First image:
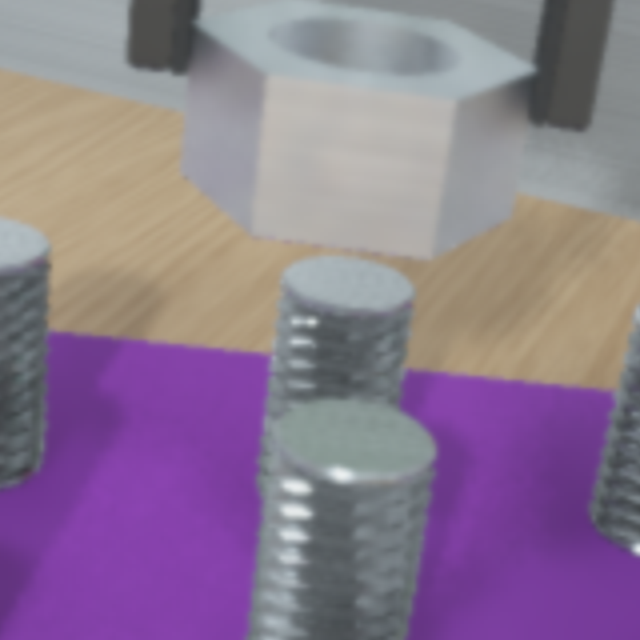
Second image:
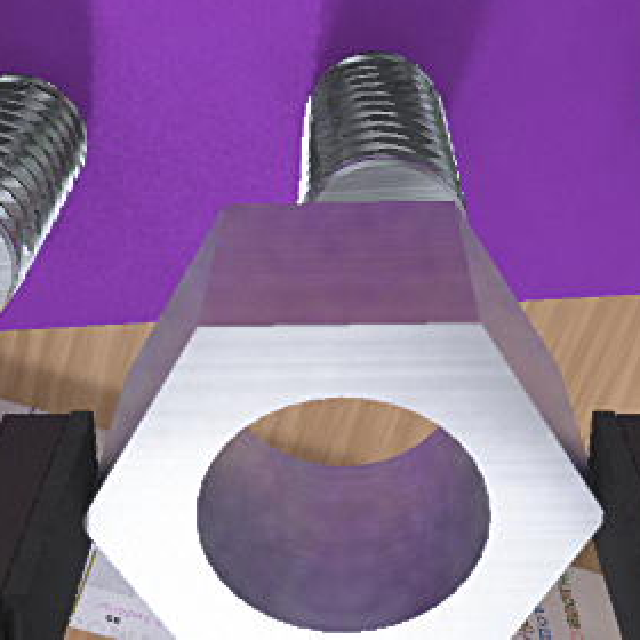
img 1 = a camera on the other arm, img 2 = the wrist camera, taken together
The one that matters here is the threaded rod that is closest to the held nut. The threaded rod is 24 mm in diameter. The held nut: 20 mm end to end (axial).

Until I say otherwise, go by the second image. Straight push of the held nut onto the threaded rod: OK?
No. Shift the held nut 5.4 mm right and 4.3 mm to the far side. Then push it straight on.
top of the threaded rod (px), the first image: (355, 435)
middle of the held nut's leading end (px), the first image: (346, 197)
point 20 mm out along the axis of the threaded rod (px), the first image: (374, 305)
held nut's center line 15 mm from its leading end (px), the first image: (360, 87)
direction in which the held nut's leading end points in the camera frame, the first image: [-0.14, 0.88, 0.46]
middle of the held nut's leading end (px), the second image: (342, 367)
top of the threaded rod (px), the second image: (383, 238)
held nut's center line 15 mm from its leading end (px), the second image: (343, 473)
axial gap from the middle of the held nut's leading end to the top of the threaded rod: 33.1 mm
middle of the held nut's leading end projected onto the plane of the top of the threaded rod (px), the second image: (342, 210)
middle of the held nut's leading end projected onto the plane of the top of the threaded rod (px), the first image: (318, 417)
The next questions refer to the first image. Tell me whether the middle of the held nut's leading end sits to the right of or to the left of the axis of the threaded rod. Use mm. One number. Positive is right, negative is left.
-5.6
